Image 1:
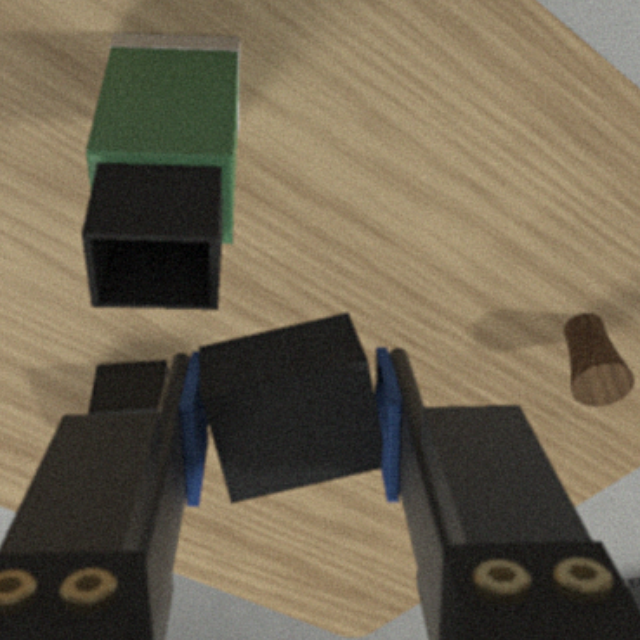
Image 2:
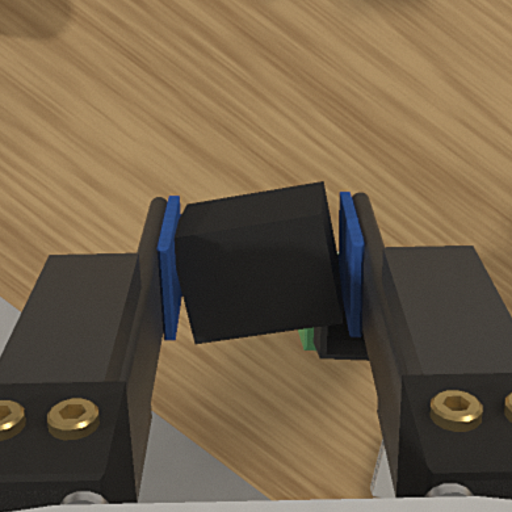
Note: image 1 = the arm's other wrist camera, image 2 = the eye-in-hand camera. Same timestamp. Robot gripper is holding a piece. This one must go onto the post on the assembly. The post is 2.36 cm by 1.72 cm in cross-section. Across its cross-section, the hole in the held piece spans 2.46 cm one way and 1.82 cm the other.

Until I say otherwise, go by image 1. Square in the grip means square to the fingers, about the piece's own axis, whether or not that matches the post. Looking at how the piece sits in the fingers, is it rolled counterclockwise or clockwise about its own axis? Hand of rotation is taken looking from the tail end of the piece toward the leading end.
counterclockwise

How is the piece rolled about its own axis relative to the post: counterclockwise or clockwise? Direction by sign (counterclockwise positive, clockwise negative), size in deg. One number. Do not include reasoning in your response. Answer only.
+13.0

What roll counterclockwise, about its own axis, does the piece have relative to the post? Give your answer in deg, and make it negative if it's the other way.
+13.0

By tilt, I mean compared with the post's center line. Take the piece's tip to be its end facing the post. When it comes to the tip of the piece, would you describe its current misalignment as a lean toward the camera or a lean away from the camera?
Away

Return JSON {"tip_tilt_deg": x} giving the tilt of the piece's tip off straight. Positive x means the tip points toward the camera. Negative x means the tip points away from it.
{"tip_tilt_deg": -18.9}

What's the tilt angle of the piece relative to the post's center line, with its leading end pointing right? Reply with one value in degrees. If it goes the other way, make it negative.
-3.8

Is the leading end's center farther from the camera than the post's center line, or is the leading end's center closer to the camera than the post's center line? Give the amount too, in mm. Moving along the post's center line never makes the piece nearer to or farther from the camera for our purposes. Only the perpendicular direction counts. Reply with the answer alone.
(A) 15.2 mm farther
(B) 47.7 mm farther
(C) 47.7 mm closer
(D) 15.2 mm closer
A

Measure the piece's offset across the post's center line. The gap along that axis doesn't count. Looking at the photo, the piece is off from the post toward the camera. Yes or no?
No
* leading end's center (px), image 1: (285, 379)
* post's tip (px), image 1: (152, 273)
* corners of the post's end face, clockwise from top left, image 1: (81, 233), (217, 237), (218, 310), (91, 307)
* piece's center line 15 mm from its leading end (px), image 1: (294, 419)
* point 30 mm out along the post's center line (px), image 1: (135, 395)
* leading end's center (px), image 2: (265, 241)
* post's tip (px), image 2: (376, 320)
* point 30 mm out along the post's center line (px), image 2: (398, 343)
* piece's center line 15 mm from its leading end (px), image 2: (258, 270)
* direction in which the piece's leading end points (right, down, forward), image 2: [0.10, -0.32, 0.94]
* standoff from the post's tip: 10.1 mm
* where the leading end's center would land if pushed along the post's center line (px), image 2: (264, 239)
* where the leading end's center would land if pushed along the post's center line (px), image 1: (284, 341)
